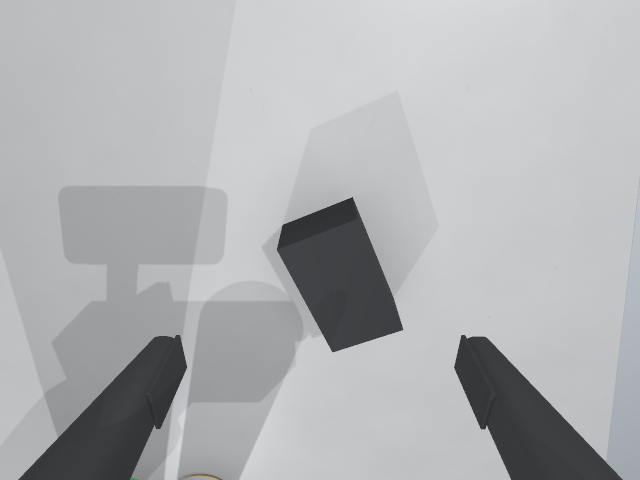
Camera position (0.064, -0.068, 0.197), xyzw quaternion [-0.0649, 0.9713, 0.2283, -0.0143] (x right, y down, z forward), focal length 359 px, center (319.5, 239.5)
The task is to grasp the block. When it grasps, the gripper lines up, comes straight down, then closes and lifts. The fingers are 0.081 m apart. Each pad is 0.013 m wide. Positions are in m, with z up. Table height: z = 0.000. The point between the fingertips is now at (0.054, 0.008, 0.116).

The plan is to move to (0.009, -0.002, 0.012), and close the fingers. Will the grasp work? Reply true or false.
false

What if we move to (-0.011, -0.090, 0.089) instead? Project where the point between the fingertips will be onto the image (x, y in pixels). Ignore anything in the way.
(627, 11)

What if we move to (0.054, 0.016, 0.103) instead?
(317, 341)
